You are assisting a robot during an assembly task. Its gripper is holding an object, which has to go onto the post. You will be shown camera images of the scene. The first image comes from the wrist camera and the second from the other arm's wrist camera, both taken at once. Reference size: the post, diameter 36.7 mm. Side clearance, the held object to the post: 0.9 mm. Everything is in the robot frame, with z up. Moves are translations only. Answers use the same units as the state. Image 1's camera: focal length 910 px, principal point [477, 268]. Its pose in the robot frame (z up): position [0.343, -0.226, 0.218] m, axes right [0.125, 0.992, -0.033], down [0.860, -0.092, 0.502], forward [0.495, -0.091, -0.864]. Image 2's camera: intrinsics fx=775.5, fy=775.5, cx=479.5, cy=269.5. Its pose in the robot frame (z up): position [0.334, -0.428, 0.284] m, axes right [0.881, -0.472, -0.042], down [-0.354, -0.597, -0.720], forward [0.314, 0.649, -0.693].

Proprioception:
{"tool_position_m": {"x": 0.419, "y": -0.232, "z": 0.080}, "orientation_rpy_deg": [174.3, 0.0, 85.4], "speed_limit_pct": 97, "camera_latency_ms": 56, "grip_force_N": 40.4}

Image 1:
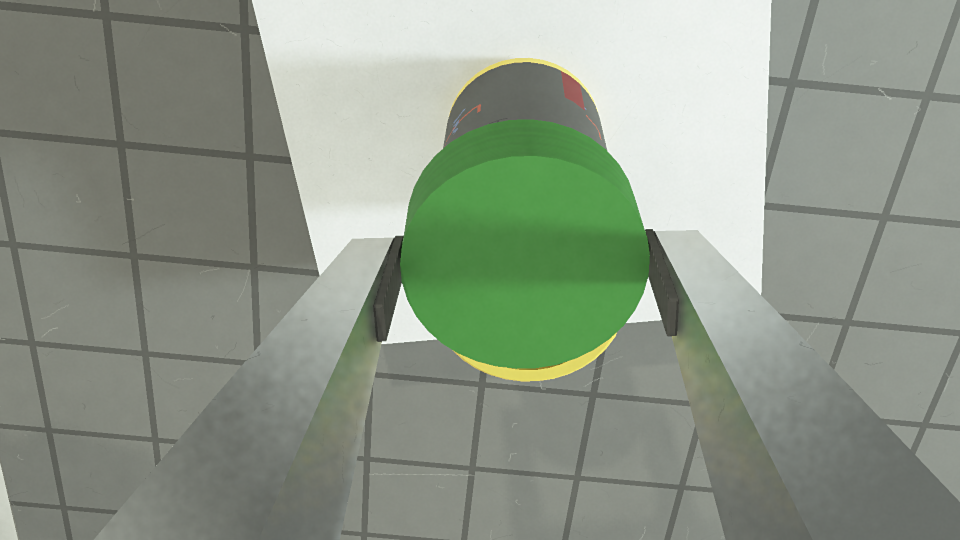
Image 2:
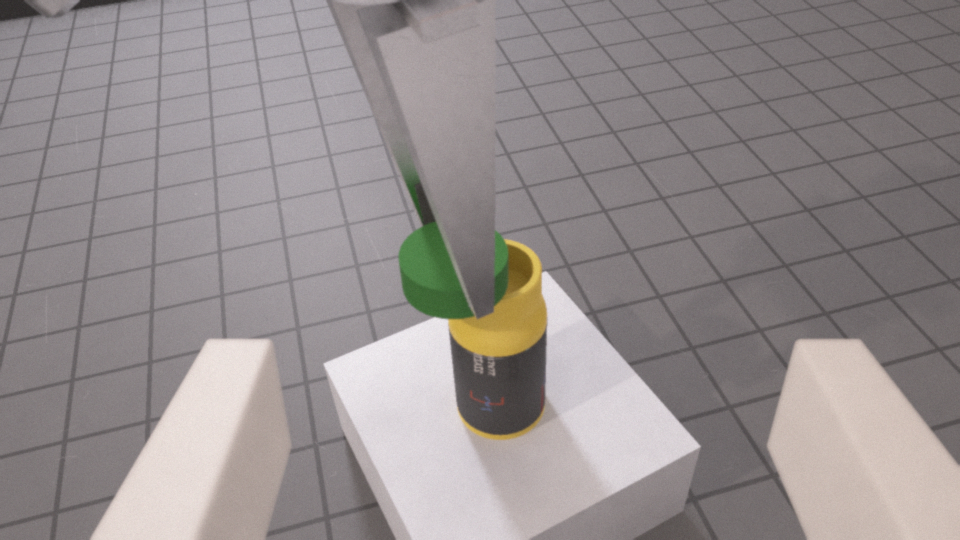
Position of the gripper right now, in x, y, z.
{"x": 0.419, "y": -0.232, "z": 0.080}
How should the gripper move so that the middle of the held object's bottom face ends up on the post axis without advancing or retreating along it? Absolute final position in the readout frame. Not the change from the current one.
{"x": 0.436, "y": -0.232, "z": 0.080}
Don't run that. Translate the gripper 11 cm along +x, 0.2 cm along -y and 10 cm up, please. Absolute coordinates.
{"x": 0.529, "y": -0.234, "z": 0.180}
